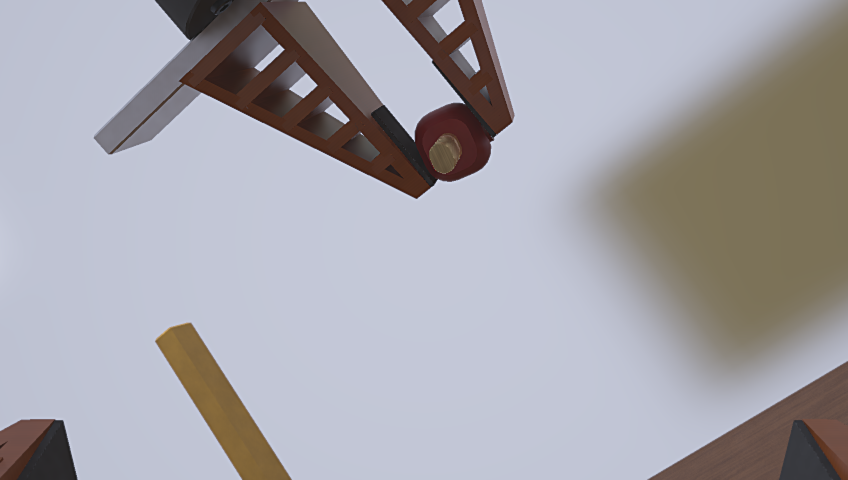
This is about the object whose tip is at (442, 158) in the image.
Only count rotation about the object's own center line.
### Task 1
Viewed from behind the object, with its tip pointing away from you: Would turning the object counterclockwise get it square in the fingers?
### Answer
no
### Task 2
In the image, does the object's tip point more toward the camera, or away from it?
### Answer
toward
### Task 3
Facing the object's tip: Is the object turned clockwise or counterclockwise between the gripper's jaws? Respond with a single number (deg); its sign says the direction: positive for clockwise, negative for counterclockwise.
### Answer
15
